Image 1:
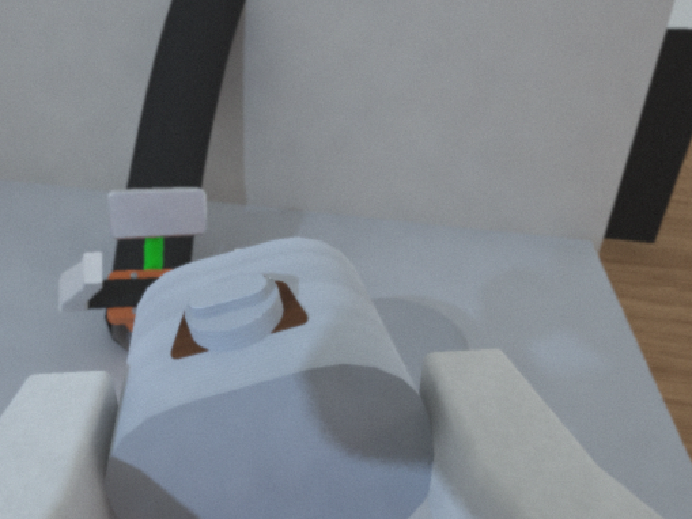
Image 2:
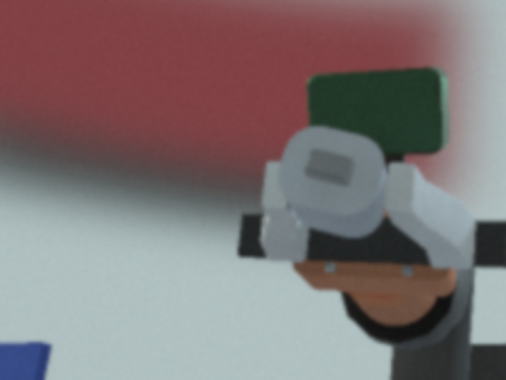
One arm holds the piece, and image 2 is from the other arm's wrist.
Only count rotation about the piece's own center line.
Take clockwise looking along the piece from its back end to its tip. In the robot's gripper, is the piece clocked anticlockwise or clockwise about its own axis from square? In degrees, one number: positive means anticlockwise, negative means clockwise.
11.7
